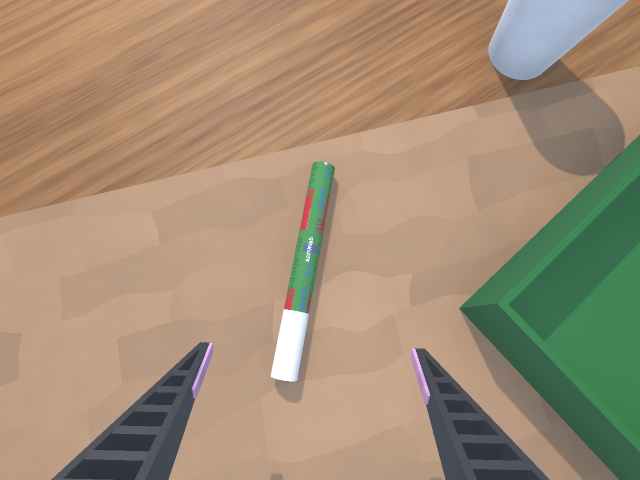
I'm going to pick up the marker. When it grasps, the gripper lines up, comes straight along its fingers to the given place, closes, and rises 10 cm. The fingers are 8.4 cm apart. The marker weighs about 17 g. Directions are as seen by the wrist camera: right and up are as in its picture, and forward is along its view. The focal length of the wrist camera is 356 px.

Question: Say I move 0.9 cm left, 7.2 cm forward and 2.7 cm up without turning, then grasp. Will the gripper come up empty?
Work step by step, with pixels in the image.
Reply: Open fingertips: (233, 268) and (367, 272)
Their height above the table: 1.5 cm
Way in: clear.
The fingers overlap it by 0.4 cm from their tips.
They meet a corner or a slope.
That's too steep for friction to hold.
Answer: Yes

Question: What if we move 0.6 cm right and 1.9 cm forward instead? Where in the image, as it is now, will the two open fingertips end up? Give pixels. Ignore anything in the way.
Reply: (237, 334) and (413, 339)

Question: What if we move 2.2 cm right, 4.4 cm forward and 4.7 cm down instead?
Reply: (278, 409) and (431, 413)

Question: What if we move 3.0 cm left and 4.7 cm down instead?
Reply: (142, 457) and (340, 462)

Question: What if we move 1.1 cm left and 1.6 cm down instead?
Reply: (188, 383) and (386, 389)
